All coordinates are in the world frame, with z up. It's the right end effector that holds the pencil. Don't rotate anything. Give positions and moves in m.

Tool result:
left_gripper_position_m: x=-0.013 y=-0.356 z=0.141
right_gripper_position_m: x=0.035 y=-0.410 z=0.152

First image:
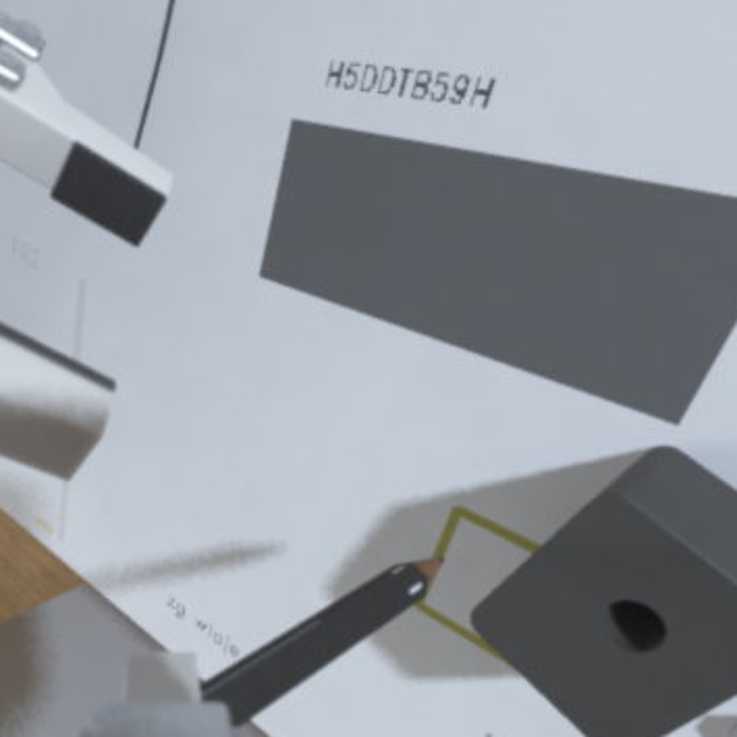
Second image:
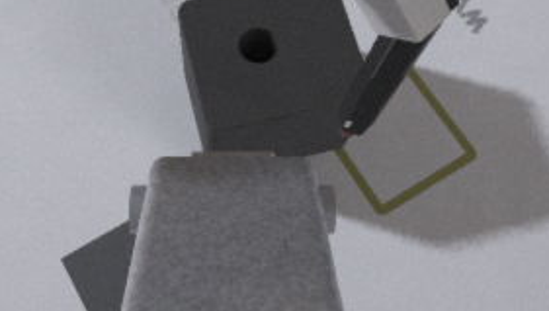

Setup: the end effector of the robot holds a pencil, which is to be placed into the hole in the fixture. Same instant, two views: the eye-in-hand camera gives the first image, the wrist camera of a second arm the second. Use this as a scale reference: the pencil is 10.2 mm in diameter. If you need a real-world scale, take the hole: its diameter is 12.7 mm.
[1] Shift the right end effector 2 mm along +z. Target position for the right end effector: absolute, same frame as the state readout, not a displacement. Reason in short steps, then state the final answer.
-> Now at x=0.035 y=-0.410 z=0.152
Move by x=0.000 y=0.000 z=0.002
x: 0.035 + 0.000 = 0.035
y: -0.410 + 0.000 = -0.410
z: 0.152 + 0.002 = 0.154
So: x=0.035 y=-0.410 z=0.154

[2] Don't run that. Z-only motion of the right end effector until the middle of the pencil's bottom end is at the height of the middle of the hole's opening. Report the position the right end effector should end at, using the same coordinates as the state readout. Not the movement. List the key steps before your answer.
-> Now at x=0.035 y=-0.410 z=0.152
Move by x=0.000 y=0.000 z=-0.009
x: 0.035 + 0.000 = 0.035
y: -0.410 + 0.000 = -0.410
z: 0.152 - 0.009 = 0.143
So: x=0.035 y=-0.410 z=0.143
